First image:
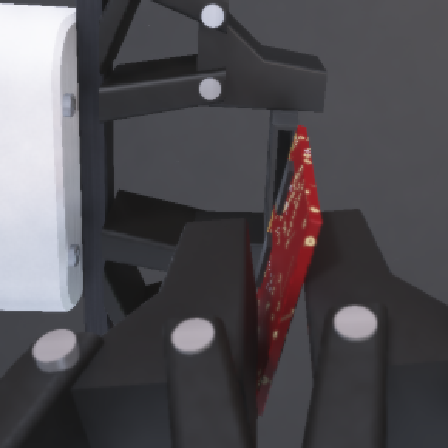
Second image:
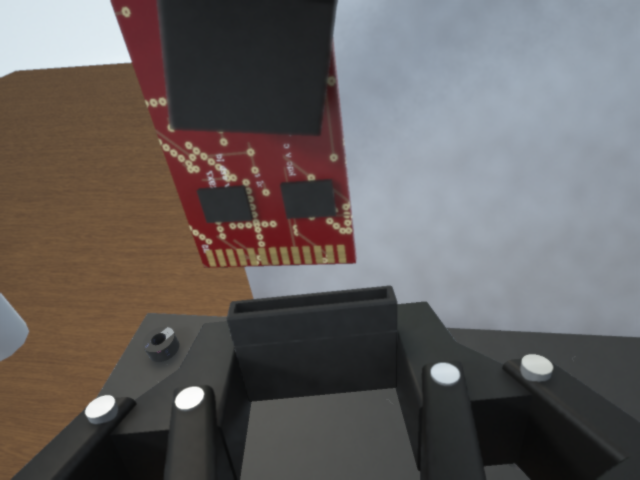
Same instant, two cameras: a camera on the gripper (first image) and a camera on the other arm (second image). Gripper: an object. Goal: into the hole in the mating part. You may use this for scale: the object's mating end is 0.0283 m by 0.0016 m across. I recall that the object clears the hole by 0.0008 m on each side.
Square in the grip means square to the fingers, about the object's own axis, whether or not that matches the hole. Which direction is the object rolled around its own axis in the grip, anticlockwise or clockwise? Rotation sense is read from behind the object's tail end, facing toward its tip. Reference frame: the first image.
clockwise
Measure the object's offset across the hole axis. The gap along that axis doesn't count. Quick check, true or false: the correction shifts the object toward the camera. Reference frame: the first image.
False
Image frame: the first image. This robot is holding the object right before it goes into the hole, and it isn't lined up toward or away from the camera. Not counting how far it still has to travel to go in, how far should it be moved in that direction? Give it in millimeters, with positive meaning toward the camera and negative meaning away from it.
-5.0 mm
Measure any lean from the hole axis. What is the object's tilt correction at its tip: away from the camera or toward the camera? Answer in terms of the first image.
The tip needs 3° toward the camera.
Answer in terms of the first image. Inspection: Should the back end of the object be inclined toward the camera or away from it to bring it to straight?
The back end should be inclined 3° away from the camera.
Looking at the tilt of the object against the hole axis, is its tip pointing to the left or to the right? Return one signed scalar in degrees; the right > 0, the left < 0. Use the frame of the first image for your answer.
1
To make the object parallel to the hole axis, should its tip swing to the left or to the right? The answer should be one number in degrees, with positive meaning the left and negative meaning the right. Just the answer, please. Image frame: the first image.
1
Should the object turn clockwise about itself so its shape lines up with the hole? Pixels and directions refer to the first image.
no
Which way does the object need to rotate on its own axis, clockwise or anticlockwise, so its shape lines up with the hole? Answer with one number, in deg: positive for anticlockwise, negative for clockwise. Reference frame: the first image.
11
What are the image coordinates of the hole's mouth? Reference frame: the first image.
(280, 197)
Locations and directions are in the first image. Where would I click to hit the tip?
(282, 193)
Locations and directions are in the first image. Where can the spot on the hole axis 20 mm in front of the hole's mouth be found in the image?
(283, 244)
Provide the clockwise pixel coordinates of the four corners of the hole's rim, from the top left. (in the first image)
(278, 129), (293, 130), (283, 260), (268, 260)
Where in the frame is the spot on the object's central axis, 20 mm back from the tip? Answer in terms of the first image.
(283, 239)
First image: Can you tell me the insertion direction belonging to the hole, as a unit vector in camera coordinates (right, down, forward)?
[-0.01, -0.30, 0.95]
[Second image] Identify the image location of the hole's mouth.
(311, 300)
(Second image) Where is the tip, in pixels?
(278, 263)
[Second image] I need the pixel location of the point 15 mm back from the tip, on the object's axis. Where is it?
(260, 187)
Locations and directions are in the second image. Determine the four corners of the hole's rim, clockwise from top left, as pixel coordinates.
(235, 303), (386, 288), (390, 298), (233, 313)
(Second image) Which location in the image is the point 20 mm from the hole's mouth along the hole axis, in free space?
(298, 206)
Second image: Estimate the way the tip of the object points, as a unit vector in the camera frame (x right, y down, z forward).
[0.14, 0.84, 0.52]
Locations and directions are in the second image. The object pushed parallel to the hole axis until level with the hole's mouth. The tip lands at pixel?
(285, 304)
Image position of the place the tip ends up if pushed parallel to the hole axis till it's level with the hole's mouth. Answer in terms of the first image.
(281, 175)
